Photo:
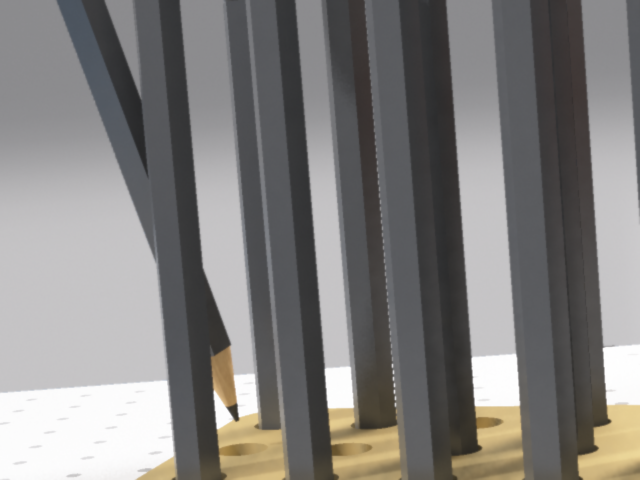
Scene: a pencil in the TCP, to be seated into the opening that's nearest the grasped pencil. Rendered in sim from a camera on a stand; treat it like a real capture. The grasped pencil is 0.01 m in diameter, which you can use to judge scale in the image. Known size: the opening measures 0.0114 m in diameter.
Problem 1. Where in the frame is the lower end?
[237, 420]

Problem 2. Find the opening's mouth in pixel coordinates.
[241, 449]

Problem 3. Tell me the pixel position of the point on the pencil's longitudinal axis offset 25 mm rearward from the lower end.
[198, 317]

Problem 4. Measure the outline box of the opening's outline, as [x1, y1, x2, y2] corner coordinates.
[215, 443, 268, 456]

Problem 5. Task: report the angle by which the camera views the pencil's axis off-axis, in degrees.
66.7

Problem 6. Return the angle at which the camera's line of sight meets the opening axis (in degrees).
76.9

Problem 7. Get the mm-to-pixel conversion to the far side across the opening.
1.1

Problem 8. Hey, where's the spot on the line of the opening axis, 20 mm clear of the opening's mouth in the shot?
[233, 357]

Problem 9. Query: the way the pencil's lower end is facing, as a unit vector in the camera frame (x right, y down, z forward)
[0.31, 0.90, 0.30]

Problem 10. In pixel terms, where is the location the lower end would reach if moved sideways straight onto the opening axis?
[239, 420]

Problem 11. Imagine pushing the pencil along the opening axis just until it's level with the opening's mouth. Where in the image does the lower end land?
[239, 449]

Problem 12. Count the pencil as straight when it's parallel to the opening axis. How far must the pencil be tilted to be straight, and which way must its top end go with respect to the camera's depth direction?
12.2 degrees, top end away from the camera

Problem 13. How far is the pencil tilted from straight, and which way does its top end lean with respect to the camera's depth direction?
12.2 degrees, top end toward the camera

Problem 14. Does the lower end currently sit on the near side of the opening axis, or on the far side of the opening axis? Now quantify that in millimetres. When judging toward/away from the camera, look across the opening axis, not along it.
0 mm

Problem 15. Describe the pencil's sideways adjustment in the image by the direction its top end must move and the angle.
Right, 14.3°

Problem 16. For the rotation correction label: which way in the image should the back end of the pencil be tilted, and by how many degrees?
Right, 14.3°
